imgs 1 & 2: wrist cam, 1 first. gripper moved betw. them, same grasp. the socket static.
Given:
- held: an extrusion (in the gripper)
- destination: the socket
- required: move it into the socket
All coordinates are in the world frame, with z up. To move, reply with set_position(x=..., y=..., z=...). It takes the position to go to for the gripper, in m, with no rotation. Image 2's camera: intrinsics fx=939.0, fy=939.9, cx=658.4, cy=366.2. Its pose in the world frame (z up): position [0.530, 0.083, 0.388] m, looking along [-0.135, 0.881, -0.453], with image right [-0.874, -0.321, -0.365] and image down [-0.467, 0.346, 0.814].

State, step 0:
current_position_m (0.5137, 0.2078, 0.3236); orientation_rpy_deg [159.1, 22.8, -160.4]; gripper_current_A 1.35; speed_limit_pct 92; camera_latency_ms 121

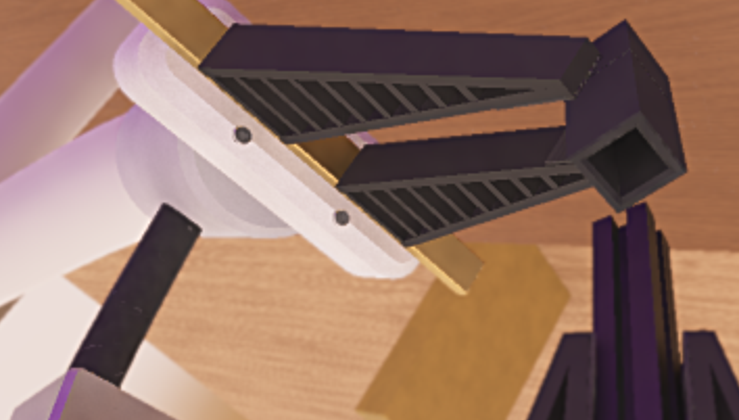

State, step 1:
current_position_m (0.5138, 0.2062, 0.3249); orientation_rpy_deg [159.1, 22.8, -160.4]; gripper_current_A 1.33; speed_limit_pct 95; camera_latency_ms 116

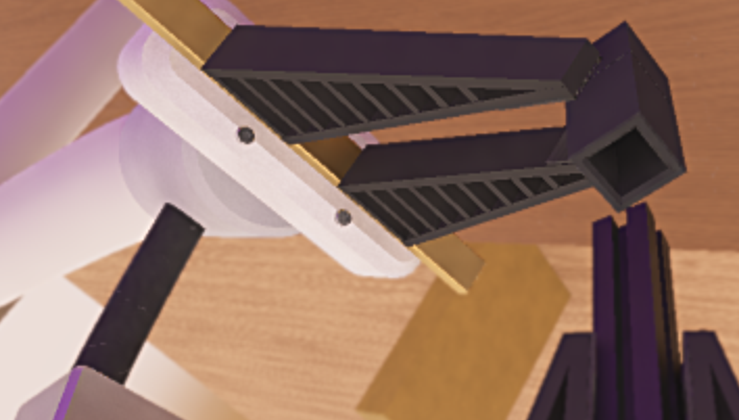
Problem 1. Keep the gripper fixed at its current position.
set_position(x=0.5138, y=0.2062, z=0.3249)

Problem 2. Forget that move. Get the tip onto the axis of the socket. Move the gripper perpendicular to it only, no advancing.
set_position(x=0.5156, y=0.2012, z=0.3233)
